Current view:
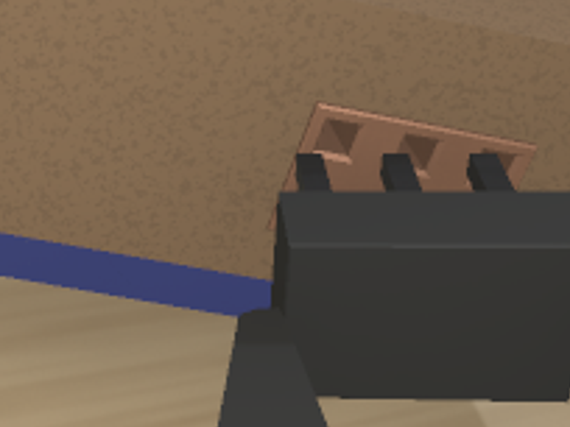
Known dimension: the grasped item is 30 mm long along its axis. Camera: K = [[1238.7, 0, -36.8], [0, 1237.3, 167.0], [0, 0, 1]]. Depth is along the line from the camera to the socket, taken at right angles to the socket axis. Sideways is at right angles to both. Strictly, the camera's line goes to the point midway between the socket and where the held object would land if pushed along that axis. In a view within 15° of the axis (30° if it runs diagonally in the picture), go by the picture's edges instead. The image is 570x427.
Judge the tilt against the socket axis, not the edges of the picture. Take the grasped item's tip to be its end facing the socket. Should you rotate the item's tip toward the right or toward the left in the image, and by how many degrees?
Toward the left, 6.2°
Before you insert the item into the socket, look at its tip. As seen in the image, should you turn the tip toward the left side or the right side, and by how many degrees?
The left side, 6.2 degrees
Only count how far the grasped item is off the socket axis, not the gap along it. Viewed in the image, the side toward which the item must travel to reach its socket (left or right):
Right
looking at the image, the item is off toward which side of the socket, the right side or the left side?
the left side
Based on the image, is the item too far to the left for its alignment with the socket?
Yes
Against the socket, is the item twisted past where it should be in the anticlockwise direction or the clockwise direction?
anticlockwise
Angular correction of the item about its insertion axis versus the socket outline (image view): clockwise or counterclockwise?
clockwise
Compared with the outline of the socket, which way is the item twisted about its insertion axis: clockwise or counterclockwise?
It's twisted counterclockwise.
